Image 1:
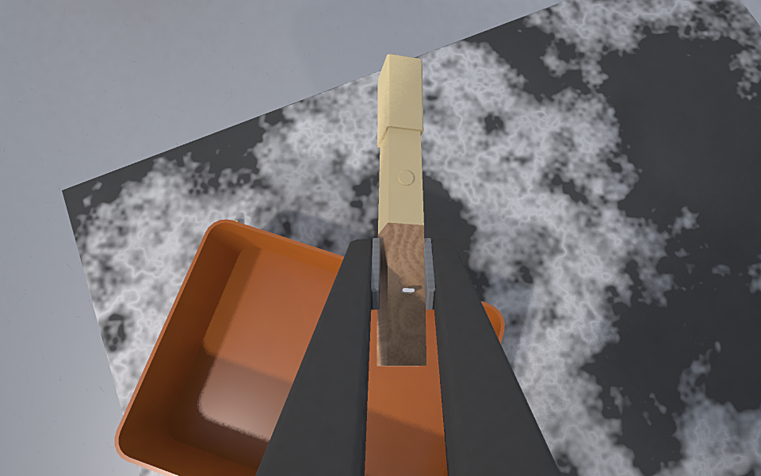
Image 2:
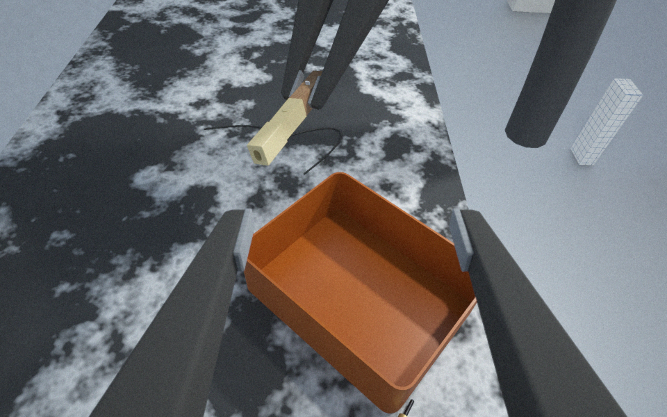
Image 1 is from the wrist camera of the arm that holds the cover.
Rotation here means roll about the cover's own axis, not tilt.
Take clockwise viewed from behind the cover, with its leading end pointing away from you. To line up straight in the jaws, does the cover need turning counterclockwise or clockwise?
counterclockwise

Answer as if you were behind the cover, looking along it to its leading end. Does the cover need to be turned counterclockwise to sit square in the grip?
yes

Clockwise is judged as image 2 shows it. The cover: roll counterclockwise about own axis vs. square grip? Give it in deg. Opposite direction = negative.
14

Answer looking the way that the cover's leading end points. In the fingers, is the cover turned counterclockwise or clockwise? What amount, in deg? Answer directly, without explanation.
14° clockwise
